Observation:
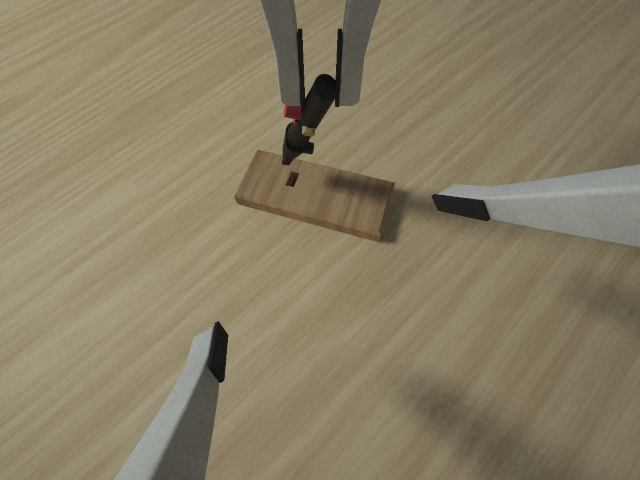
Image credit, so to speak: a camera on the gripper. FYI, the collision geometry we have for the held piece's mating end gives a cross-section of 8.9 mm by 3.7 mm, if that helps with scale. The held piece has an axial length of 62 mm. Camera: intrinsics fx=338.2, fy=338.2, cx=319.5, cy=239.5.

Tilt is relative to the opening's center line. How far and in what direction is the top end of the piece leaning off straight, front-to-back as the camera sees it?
20° toward the camera
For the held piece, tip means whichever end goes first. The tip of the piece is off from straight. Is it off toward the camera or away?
away
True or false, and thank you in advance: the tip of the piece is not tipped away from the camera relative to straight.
False
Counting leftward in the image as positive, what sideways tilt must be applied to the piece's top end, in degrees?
17°
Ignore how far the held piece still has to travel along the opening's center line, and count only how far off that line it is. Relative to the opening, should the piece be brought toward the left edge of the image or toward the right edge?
It should be brought toward the right edge.
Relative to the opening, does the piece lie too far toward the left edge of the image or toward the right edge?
It lies too far toward the left edge.
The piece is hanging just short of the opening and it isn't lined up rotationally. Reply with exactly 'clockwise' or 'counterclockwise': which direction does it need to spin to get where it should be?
clockwise
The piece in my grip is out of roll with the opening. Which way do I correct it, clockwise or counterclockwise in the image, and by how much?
Clockwise, by 18°.
